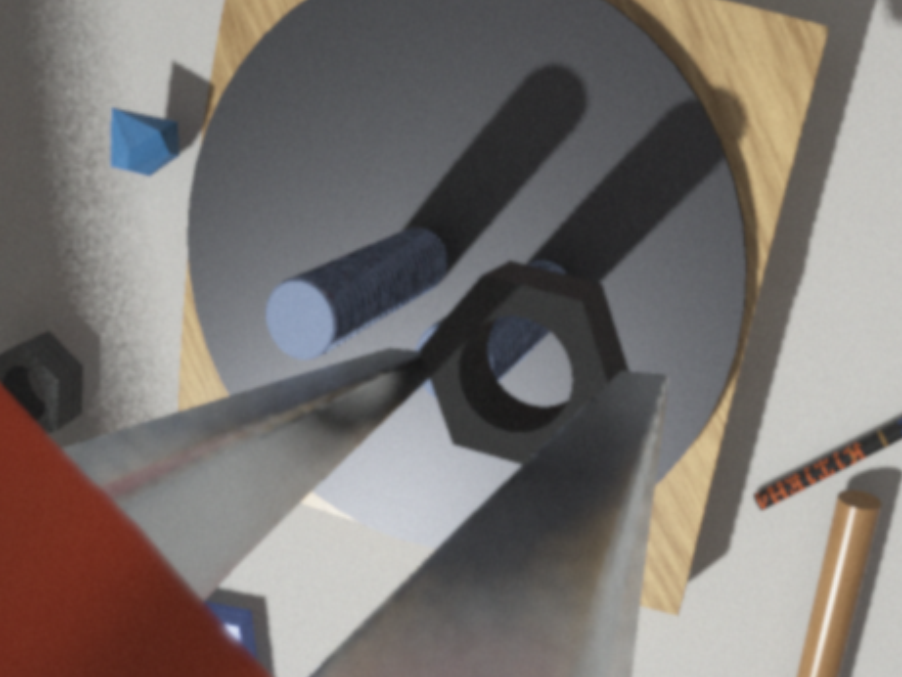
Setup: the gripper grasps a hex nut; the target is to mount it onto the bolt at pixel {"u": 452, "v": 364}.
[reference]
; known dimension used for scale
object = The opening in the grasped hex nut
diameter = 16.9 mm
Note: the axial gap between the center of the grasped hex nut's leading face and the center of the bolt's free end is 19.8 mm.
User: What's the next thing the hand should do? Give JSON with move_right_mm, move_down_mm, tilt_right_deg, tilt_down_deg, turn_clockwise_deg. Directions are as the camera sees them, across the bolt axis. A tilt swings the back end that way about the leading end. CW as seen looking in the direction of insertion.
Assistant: {"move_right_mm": -23.1, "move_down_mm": 7.9, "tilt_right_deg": -1, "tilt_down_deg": 2, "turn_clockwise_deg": 0}

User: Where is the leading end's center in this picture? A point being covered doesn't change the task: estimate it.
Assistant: (540, 352)

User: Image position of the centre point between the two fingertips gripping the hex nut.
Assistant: (524, 373)

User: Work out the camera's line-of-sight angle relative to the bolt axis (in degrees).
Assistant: 27°

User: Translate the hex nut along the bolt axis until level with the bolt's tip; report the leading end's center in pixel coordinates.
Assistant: (572, 321)
